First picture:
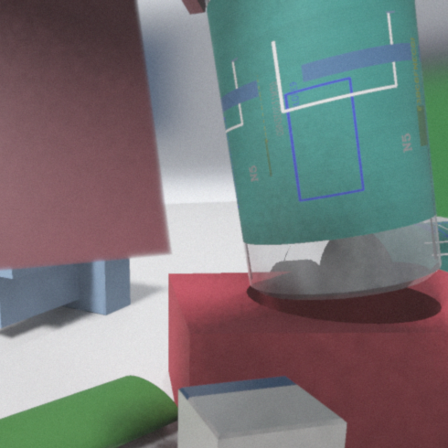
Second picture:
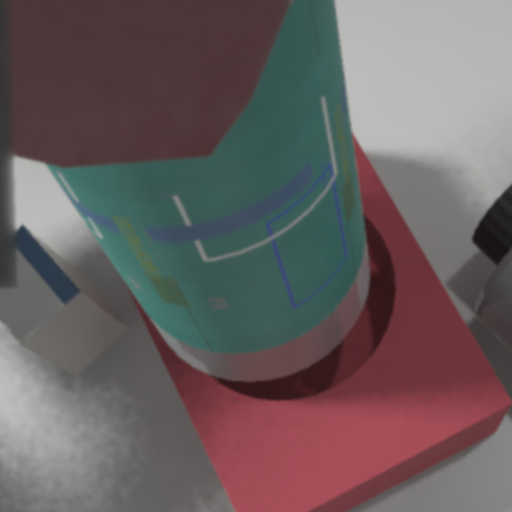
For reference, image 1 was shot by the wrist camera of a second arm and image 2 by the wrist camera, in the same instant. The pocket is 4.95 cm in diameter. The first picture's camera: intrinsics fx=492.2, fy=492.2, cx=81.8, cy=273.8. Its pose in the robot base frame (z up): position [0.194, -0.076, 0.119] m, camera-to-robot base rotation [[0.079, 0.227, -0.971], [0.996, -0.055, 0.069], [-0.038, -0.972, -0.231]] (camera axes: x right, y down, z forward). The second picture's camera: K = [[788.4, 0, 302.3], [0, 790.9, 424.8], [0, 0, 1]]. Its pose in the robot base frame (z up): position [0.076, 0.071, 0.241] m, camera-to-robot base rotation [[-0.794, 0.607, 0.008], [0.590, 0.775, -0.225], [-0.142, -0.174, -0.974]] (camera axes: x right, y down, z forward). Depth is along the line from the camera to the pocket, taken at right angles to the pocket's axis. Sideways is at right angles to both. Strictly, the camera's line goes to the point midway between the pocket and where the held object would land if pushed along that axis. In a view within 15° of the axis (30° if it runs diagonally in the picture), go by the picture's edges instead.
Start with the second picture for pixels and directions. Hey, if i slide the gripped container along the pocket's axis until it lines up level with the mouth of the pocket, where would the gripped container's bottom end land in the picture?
(265, 293)
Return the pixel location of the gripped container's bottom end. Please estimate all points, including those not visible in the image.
(260, 284)
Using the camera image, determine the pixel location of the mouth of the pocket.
(283, 291)
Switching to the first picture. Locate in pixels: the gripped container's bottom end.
(338, 279)
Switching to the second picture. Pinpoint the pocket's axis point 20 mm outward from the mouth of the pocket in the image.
(265, 256)
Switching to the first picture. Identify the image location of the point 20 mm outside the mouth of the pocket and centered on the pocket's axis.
(342, 226)
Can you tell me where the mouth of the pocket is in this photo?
(336, 295)
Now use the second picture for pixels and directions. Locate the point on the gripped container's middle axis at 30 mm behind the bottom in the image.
(227, 197)
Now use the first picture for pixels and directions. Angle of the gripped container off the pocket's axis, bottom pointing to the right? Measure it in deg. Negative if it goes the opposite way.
+10.7
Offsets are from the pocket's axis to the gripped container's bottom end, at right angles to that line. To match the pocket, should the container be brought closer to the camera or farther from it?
Farther
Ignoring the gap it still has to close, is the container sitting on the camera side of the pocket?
Yes
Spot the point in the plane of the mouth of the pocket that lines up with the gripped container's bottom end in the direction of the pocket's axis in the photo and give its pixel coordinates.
(336, 299)
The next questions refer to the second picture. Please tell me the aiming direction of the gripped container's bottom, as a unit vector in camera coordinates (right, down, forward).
[0.15, 0.35, 0.92]
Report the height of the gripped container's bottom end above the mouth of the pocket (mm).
6 mm
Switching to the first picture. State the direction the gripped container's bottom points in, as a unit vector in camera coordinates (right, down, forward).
[0.20, 0.97, 0.14]
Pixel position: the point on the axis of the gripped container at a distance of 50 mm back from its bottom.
(314, 96)
